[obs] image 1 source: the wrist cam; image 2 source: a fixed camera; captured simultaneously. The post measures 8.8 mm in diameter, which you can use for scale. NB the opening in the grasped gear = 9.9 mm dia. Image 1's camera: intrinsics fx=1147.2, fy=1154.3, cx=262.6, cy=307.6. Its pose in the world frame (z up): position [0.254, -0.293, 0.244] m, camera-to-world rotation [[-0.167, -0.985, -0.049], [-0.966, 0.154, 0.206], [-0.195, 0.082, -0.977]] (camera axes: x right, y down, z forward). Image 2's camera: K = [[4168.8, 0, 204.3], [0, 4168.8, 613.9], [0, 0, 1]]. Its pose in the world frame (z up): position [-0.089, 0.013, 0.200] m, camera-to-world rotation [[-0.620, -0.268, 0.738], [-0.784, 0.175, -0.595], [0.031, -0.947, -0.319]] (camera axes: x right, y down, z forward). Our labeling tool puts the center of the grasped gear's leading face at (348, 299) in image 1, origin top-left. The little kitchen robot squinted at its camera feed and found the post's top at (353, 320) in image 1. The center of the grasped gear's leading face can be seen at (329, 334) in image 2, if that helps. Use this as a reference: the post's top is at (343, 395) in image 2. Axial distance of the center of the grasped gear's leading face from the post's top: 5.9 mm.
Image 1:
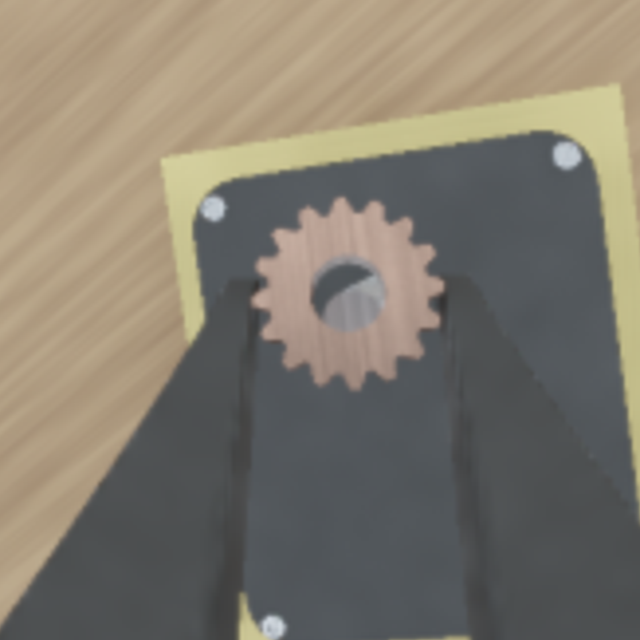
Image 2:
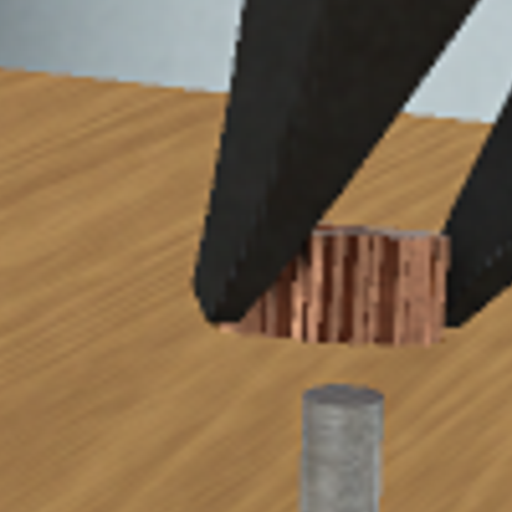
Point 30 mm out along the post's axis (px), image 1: (323, 344)
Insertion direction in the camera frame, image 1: [0.19, -0.08, 0.98]
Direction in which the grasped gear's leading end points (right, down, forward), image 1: [0.08, 0.06, 1.00]
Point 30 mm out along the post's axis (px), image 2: (355, 123)
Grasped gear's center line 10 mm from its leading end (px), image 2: (335, 242)
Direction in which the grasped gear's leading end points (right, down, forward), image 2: [-0.06, 0.99, 0.14]
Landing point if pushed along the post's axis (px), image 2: (327, 387)
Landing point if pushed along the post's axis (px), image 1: (353, 295)

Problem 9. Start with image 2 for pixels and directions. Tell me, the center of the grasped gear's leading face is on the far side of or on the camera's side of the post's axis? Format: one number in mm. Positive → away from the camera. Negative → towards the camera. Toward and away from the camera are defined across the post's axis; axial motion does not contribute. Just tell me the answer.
3.1

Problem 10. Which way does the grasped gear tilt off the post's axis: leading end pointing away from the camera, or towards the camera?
Towards

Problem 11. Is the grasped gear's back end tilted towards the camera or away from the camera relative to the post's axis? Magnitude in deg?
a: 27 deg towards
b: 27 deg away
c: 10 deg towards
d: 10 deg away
d
